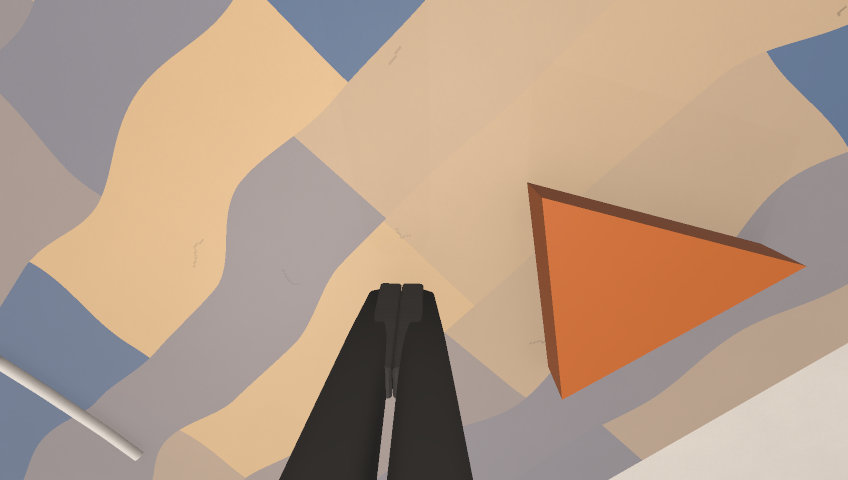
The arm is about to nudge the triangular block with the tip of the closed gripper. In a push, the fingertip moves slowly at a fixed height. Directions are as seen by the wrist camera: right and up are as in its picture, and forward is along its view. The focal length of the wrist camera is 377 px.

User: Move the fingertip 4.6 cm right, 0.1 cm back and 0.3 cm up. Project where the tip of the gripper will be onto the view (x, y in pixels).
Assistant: (582, 285)

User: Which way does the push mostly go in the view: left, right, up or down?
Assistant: right

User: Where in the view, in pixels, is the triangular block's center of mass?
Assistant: (621, 283)

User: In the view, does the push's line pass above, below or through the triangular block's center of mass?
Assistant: Through it

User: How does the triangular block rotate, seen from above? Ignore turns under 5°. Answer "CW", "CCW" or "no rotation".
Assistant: no rotation
